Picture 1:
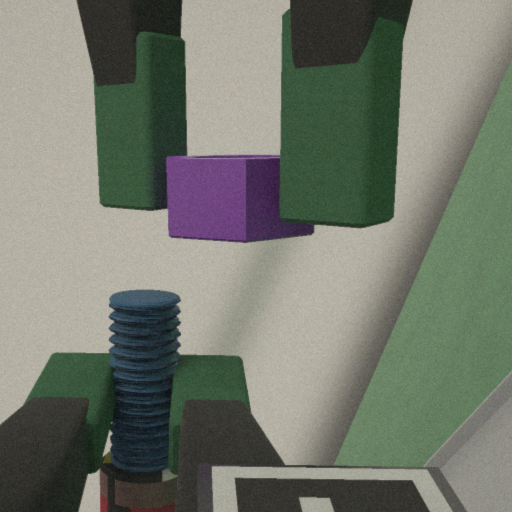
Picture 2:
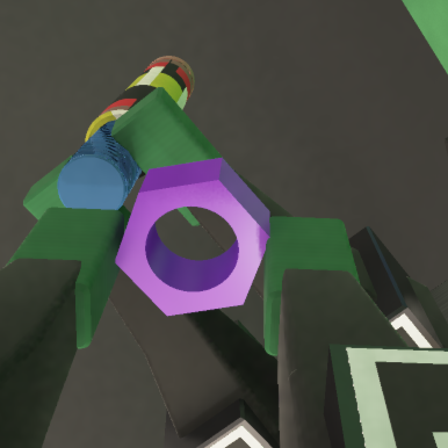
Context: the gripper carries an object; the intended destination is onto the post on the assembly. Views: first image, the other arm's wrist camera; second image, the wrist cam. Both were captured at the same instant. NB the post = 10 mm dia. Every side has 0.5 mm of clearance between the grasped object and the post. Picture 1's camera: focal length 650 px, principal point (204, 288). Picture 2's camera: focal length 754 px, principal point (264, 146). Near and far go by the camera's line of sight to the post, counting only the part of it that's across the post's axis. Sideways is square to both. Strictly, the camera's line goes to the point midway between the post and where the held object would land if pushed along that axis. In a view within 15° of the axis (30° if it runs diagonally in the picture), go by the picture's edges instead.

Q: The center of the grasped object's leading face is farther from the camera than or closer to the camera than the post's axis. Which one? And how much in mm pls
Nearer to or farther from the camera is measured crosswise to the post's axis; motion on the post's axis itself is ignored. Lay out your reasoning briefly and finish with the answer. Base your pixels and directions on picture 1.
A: Picture 1: leading end at (237, 230), post at (145, 295)
Picture 2: leading end at (197, 221), post at (91, 188)
Let g be the gap along the axis, d the offset away from picture 1's camera, and s the offset to the right in picture 1
s ≈ 11.5 mm
In picture 1 it looks 7.6 mm out along the axis: 0.98 g + 0.2 d - 0.01 s = 7.6
In picture 2 it looks 13.3 mm across the axis (right is positive): -0.97 d + 0.25 s = 13.3
Solving: g = 10.1 mm, d = -10.7 mm
Answer: Closer, 10.7 mm
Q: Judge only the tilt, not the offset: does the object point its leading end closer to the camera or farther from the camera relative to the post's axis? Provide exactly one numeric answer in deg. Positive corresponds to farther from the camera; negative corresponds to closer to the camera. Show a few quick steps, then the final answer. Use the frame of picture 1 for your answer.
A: If it were straight, the object would be seen about 84° from end-on
It's seen about 82° from end-on
Its back end leans 84 - 82 = 2° closer to the camera, so its leading end points farther from the camera
Answer: 2
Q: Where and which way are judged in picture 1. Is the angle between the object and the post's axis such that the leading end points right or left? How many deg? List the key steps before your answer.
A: Leading end at (237, 230)
10 mm back along its center line: (237, 142)
If it were straight, that would be at (240, 143)
The difference has a component of 2.9 px left
At about 8.81 px/mm, that's 2.9 / 8.81 = 0.3 mm
Its back end leans asin(0.3 / 10) = 2° that way, so its leading end points right
Answer: Right, 2 degrees
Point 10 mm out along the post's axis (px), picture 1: (145, 221)
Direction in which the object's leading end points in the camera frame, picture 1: [0.01, 0.97, 0.23]
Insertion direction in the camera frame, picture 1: [-0.02, 0.98, 0.18]
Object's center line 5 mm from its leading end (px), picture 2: (194, 237)
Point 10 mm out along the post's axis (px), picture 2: (74, 211)
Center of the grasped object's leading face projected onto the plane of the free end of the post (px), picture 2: (203, 197)
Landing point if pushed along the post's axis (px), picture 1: (235, 314)
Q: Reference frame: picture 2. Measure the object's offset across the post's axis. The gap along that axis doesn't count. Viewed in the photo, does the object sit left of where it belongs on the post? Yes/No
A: No
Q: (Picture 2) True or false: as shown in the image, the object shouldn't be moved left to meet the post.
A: False
